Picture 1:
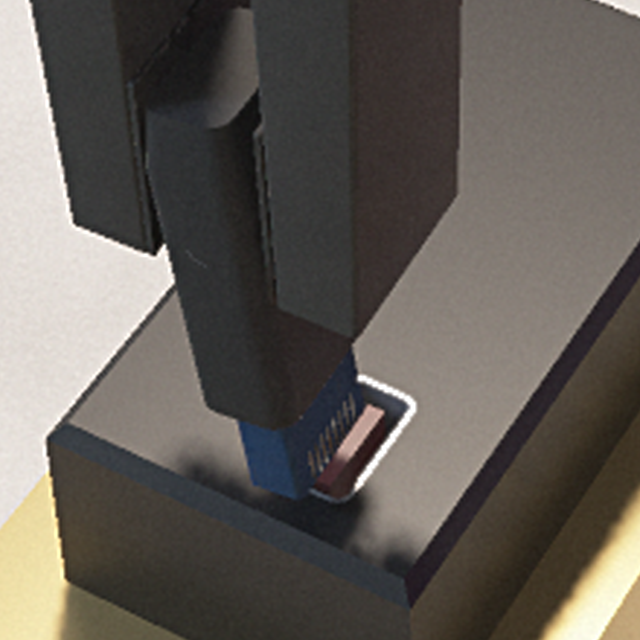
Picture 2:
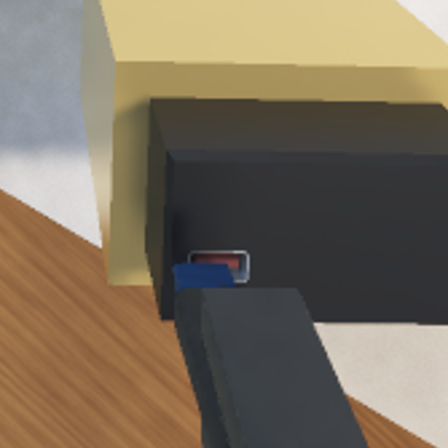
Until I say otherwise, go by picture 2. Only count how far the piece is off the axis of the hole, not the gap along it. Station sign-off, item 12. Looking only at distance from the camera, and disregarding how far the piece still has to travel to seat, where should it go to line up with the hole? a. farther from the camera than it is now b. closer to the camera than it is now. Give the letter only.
a

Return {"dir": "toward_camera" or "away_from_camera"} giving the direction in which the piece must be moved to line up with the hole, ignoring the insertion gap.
{"dir": "away_from_camera"}

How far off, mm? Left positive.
4.3 mm

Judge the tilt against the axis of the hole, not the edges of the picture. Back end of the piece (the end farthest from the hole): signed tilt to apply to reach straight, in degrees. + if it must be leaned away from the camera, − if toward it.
7.3°
